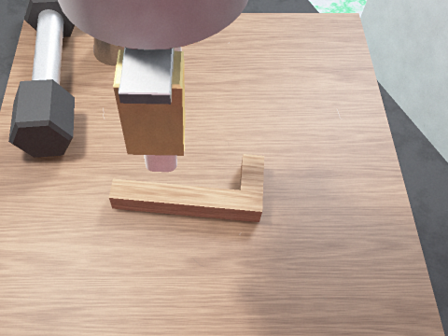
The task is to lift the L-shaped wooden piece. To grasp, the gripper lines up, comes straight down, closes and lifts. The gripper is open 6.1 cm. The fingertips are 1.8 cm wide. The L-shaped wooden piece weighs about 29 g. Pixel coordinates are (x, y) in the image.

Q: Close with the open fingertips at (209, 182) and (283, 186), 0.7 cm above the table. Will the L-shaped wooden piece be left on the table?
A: No
